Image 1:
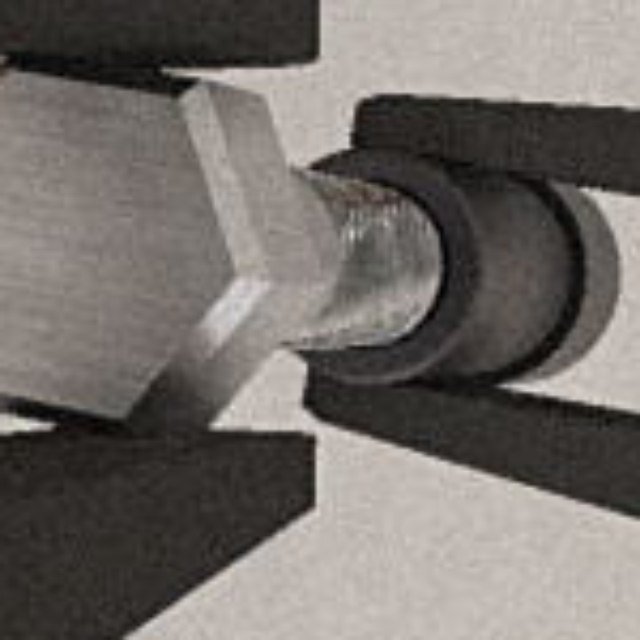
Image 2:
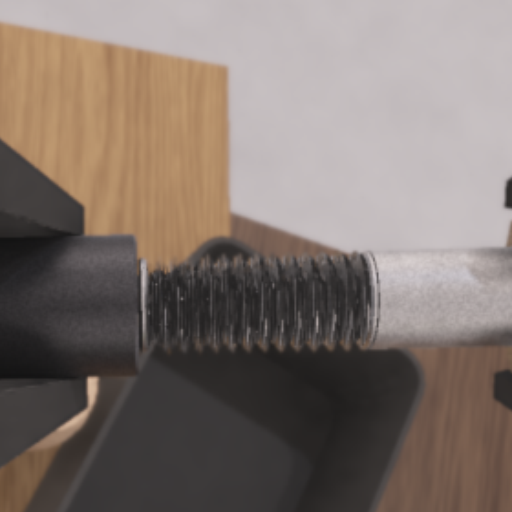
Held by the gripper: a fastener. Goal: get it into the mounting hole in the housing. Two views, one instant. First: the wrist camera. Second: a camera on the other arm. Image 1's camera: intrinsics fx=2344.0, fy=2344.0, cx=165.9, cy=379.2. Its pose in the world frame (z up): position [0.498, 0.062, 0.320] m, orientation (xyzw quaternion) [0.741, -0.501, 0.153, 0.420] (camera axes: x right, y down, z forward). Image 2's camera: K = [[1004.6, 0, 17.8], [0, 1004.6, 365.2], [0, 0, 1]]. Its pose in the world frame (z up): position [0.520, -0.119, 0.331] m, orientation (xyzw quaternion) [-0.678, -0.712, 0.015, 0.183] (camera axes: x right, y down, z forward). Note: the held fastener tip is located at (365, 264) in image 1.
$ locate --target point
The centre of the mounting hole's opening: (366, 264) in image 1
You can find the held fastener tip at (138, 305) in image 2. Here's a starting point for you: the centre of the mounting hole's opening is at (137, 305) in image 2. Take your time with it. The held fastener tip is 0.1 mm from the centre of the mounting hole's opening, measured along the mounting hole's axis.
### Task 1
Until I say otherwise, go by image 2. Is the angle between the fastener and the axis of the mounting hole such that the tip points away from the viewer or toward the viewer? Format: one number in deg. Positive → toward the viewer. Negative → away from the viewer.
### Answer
0
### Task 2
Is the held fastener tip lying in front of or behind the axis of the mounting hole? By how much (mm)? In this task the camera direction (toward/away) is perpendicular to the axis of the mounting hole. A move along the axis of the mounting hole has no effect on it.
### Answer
0.0 mm
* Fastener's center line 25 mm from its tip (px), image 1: (257, 257)
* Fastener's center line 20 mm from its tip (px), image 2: (307, 301)
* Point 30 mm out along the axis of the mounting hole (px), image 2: (393, 299)
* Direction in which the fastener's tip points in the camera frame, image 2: [-0.99, 0.02, 0.11]
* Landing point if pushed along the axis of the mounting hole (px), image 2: (137, 305)
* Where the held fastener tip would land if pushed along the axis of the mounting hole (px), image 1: (366, 264)
